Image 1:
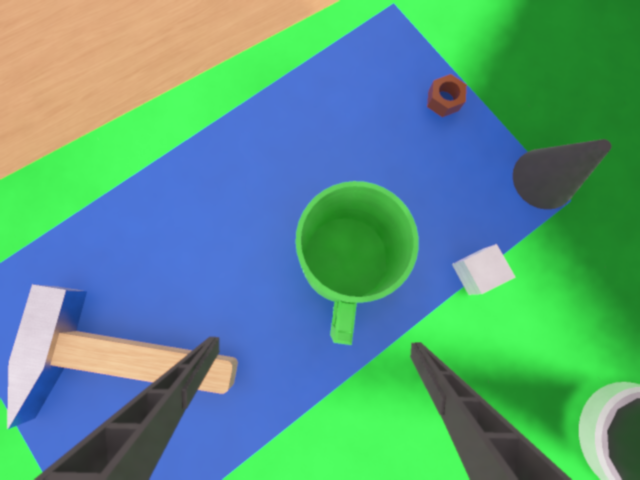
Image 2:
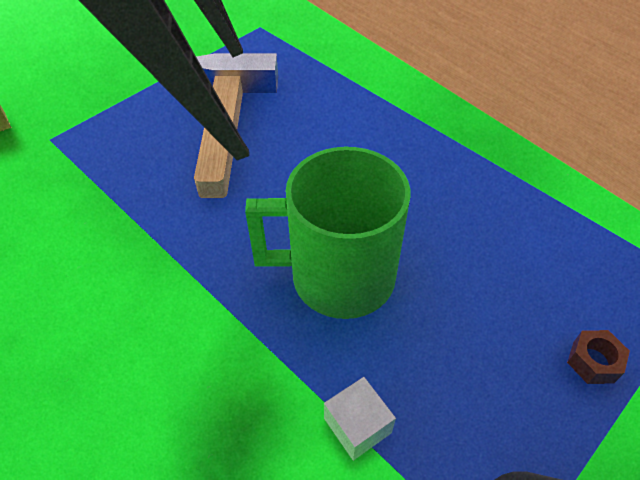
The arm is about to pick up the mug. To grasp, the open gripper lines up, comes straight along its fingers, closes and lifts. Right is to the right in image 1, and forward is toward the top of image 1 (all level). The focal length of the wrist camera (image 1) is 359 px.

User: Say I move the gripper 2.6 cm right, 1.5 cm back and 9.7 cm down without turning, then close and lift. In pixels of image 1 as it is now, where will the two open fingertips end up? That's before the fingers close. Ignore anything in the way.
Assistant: (290, 351) and (412, 354)

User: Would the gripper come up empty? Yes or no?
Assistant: Yes

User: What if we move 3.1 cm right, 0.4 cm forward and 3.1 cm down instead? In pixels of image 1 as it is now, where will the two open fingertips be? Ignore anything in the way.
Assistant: (291, 330) and (451, 335)

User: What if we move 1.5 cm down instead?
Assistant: (227, 341) and (402, 345)

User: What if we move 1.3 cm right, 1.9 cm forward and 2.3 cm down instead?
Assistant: (257, 303) and (422, 307)

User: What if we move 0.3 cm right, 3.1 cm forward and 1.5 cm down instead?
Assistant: (235, 280) and (405, 285)

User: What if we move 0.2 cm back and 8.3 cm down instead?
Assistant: (251, 334) and (379, 338)

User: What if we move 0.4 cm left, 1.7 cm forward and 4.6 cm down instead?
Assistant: (234, 306) and (382, 310)

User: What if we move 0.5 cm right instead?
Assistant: (231, 343) and (421, 348)

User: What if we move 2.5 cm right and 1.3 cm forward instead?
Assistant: (274, 315) and (462, 320)
